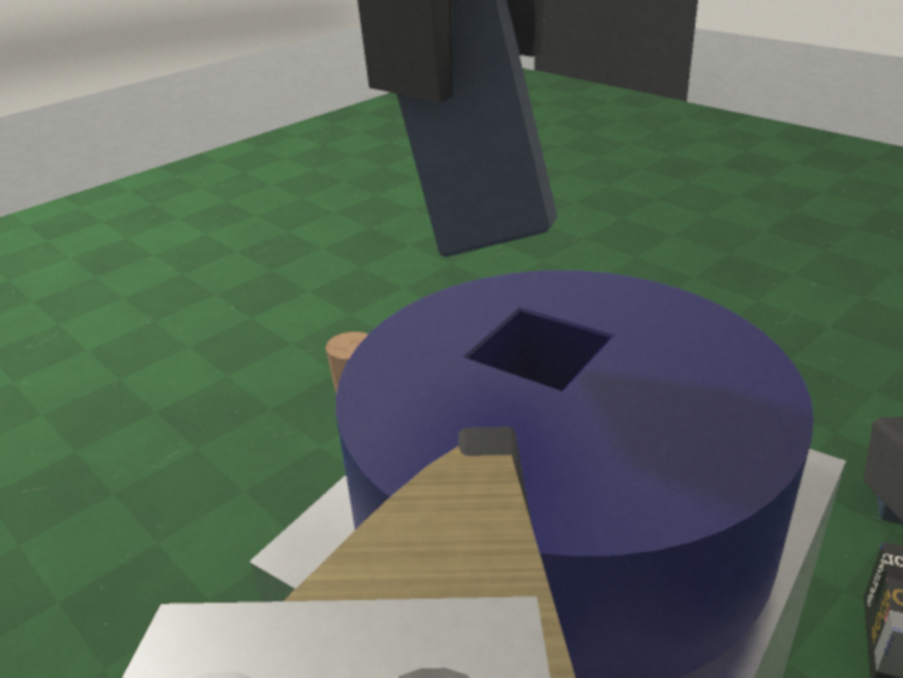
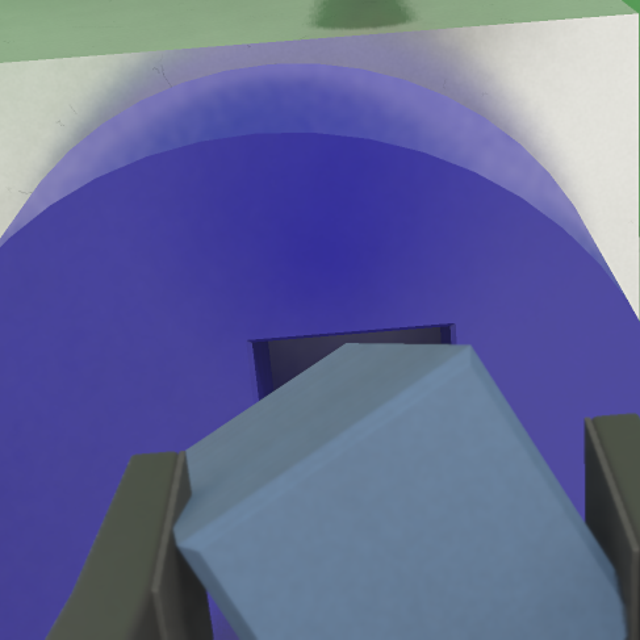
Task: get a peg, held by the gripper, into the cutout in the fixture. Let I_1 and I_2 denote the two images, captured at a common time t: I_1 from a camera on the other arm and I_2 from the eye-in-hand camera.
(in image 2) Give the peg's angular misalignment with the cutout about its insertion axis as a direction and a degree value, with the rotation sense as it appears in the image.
anticlockwise 26 deg
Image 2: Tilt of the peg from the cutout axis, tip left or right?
Left
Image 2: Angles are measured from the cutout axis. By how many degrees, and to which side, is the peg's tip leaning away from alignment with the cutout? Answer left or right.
9 degrees, left
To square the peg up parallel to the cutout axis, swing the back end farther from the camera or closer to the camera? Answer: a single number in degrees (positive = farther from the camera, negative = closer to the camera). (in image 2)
24
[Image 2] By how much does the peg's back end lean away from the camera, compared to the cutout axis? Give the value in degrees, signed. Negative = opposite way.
-24
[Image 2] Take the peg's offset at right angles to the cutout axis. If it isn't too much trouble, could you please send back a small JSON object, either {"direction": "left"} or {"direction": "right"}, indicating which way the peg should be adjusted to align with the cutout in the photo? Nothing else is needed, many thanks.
{"direction": "right"}
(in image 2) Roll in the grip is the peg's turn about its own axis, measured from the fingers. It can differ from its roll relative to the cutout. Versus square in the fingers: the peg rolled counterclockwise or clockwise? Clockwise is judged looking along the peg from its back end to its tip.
Counterclockwise
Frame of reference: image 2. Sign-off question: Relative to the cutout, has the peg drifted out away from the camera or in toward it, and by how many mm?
In toward the camera, 8 mm
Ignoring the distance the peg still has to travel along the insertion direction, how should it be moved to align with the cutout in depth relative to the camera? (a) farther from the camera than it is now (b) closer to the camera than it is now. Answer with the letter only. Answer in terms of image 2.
a
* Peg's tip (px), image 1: [502, 239]
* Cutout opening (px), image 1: [539, 345]
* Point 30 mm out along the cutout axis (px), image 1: [540, 253]
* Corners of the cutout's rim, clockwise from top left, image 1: [466, 356], [520, 308], [611, 335], [561, 389]
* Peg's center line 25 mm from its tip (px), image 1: [479, 145]
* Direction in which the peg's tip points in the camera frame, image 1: [0.26, 0.95, 0.19]
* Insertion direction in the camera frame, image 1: [0.06, 0.83, 0.55]
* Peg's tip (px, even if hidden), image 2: [313, 494]
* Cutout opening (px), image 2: [359, 425]
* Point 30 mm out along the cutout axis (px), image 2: [363, 525]
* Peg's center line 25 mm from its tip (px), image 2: [343, 520]
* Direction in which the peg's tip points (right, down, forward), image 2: [-0.20, 0.04, 0.98]
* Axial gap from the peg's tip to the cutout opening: 35 mm
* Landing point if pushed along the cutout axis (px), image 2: [315, 380]
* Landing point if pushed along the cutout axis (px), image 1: [503, 347]
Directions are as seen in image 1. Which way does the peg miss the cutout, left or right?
left
